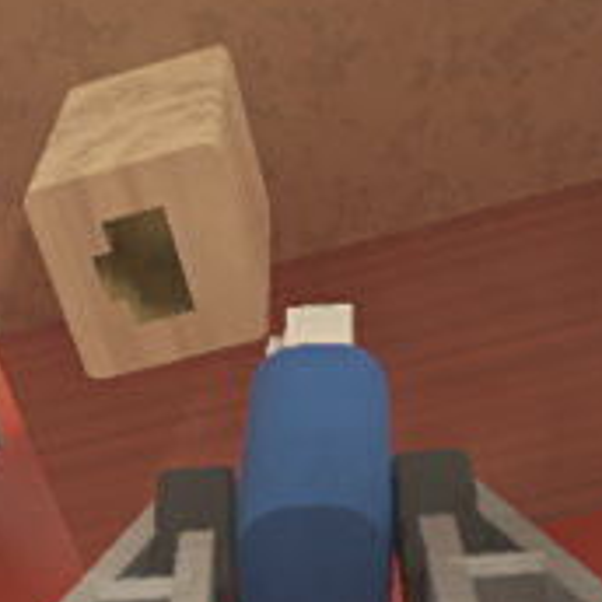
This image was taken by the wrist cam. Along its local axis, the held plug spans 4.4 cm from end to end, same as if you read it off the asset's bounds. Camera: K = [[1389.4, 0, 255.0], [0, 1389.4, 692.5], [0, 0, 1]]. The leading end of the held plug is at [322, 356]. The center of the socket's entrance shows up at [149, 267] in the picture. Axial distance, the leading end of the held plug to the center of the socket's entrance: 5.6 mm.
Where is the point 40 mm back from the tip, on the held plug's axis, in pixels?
[314, 559]
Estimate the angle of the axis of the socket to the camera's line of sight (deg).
22 degrees
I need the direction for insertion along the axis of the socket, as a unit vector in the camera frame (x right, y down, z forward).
[0.01, -0.62, 0.78]
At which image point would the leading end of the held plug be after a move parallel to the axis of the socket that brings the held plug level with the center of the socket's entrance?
[321, 334]
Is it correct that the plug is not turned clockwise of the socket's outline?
No
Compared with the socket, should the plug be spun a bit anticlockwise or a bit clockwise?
anticlockwise
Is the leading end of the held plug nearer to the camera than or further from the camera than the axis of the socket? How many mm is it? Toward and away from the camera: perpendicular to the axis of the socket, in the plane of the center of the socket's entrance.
further, 6.4 mm
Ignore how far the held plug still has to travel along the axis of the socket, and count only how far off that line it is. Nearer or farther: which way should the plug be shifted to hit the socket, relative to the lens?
Nearer
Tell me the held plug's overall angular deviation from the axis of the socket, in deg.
2 degrees
